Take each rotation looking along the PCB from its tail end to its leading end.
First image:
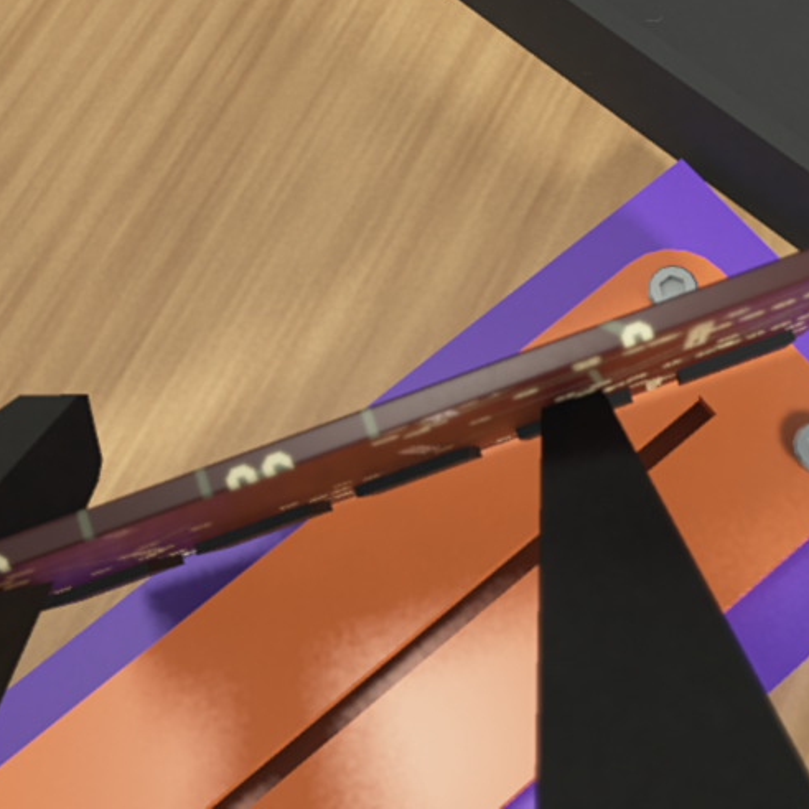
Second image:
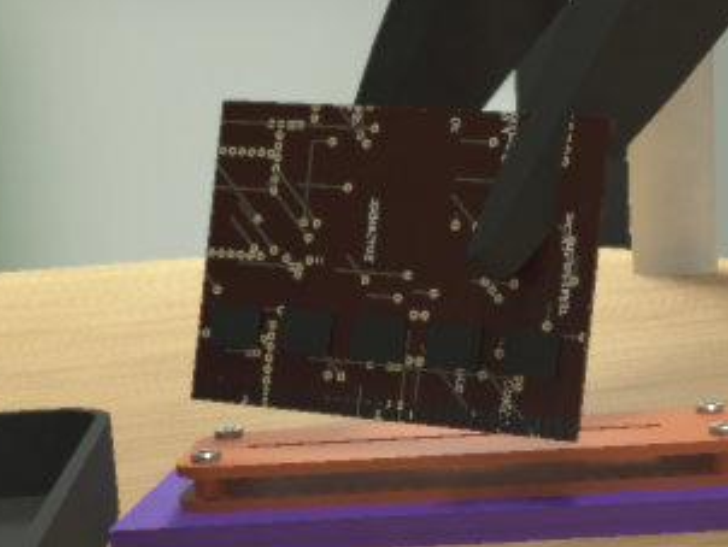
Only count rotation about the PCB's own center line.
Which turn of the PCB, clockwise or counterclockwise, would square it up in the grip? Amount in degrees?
19 degrees clockwise
